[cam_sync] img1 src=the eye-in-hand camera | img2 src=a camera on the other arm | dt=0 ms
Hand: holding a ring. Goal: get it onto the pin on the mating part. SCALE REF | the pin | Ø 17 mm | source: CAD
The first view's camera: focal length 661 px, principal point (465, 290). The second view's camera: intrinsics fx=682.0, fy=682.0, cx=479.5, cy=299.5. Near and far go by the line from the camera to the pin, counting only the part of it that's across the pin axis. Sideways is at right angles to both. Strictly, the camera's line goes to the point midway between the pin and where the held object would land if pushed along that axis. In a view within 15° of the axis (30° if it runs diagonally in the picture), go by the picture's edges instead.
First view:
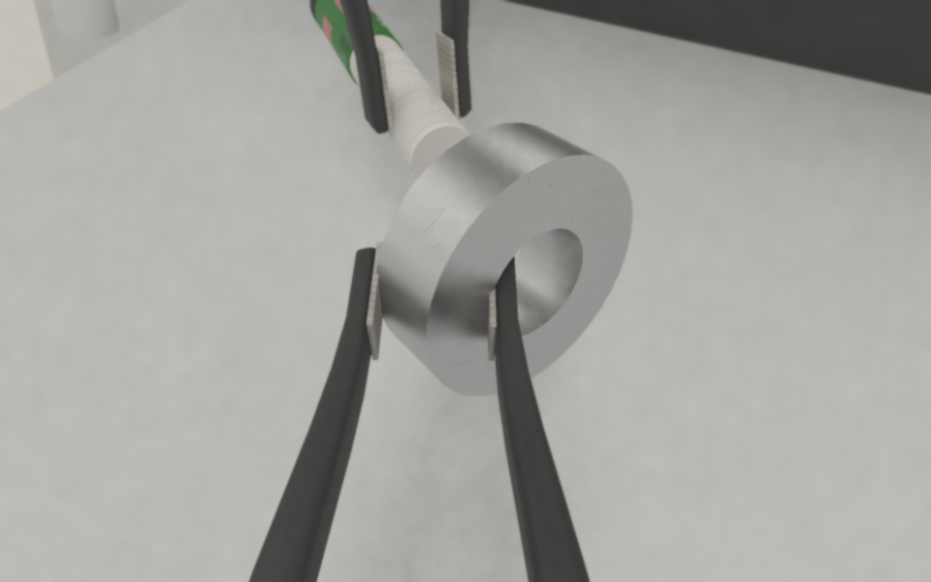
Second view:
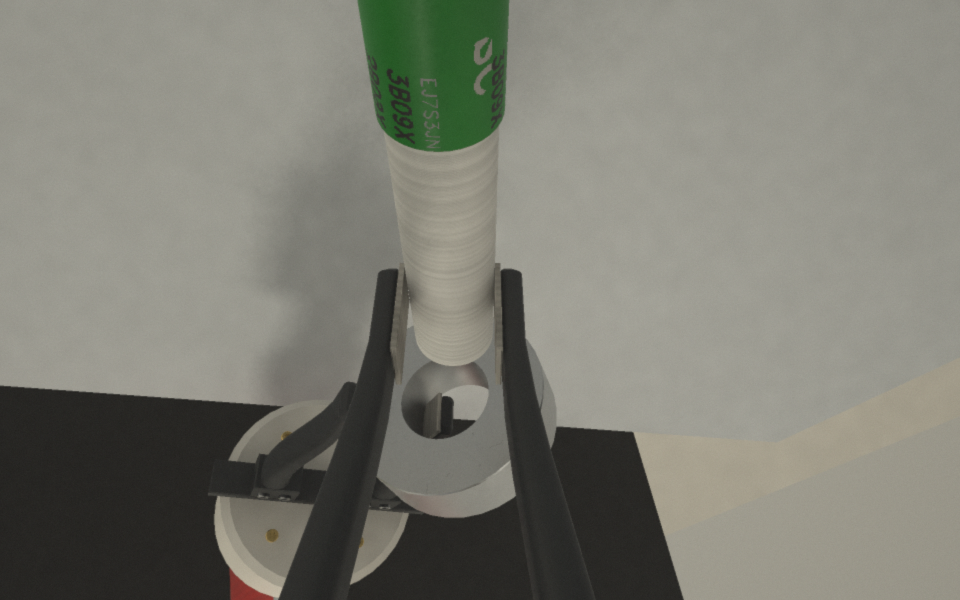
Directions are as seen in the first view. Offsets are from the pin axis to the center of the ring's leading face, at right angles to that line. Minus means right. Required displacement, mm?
-3.8 mm

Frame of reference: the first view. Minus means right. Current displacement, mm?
3.8 mm

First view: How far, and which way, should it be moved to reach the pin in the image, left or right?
3.8 mm right

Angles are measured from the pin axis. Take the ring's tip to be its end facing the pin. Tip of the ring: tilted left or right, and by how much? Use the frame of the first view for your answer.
Left by 16°
